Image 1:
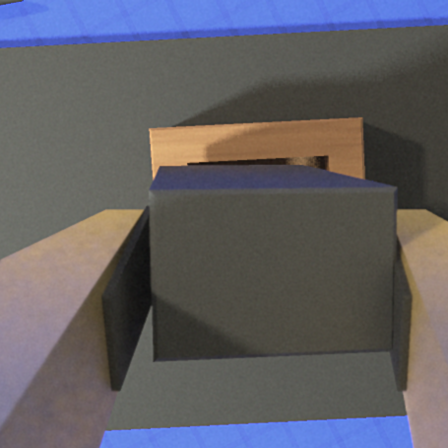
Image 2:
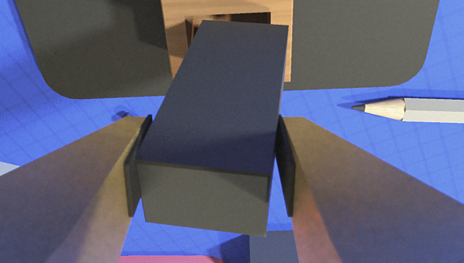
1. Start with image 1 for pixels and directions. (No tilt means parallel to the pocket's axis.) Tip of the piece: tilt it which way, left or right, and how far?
8.5° to the right
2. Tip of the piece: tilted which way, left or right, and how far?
8.5° to the left
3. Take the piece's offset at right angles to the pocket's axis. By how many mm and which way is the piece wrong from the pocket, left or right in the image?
5 mm left
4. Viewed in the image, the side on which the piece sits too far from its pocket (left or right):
Left
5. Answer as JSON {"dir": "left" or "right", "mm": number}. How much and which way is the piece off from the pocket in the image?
{"dir": "left", "mm": 5}
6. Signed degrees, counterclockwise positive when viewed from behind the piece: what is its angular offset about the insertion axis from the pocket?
-2.9
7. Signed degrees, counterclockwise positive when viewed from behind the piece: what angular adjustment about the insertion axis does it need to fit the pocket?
+2.9
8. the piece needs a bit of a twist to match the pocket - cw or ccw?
ccw
